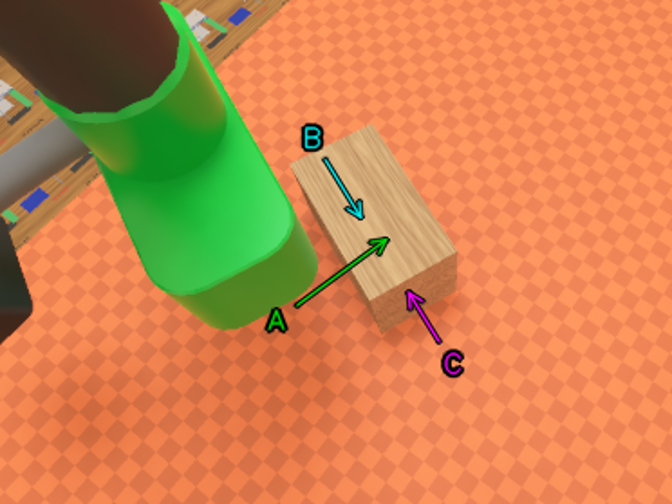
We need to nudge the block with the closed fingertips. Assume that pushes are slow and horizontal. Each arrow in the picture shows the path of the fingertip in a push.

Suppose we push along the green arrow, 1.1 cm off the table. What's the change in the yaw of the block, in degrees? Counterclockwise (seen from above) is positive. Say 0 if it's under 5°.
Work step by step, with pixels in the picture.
The push goes from (296, 305) to (386, 239).
In the picture, it goes mostly right.
The center of mass is at (377, 231). Projected to the push's height, it's at (380, 244).
The push's line passes through the center of mass.
Pushing right, through the center of mass, slides it with almost no turn.
Answer: 0
